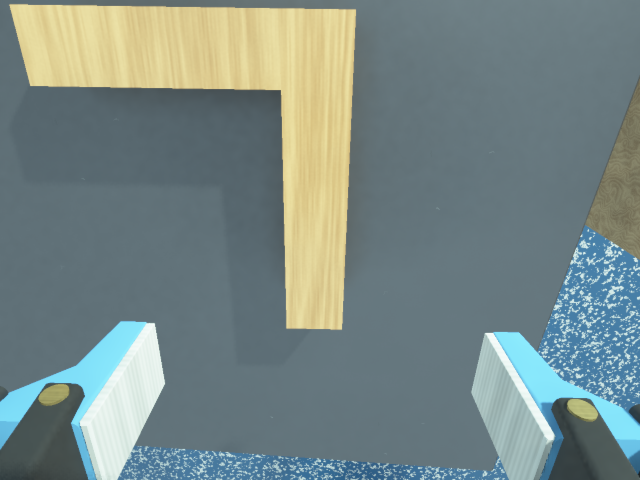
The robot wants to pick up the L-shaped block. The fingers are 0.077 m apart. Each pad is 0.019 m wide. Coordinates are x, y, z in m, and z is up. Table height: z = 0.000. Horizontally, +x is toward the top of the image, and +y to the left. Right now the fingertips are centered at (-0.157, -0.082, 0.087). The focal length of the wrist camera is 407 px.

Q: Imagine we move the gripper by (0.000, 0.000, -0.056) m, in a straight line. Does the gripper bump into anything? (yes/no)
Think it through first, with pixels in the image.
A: Path of the gripper's tip: (318, 358) to (321, 256)
Height above the table: 0.087 m to 0.031 m
Nothing is in the way.
Answer: no

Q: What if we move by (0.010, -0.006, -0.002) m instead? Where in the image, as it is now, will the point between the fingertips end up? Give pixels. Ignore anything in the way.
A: (342, 319)

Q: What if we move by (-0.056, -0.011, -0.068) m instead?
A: (346, 356)
